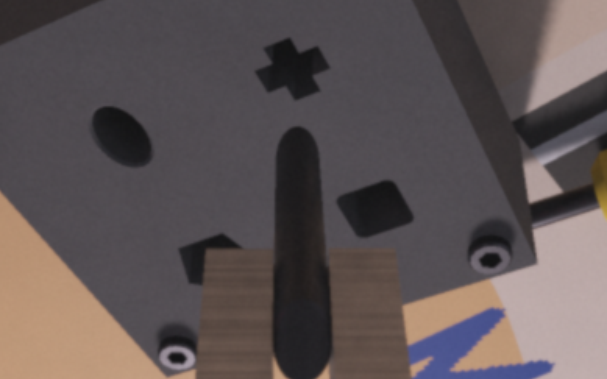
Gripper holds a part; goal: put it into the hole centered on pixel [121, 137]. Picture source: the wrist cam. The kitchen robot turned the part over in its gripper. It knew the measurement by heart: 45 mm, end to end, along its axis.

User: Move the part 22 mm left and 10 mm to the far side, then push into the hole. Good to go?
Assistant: No. Tilt the part's rear end 19 deg to the far side, pivoting on its tip. Twist it 26 deg counterclockwise, as seen from its rear end. Then make that move, and guide it straight in.
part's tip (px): (297, 160)
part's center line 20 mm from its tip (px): (299, 229)
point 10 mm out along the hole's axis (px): (111, 187)
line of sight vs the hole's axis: 40 deg
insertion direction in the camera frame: [0.02, -0.76, 0.65]
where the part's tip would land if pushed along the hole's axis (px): (300, 99)
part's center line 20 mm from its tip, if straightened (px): (292, 279)
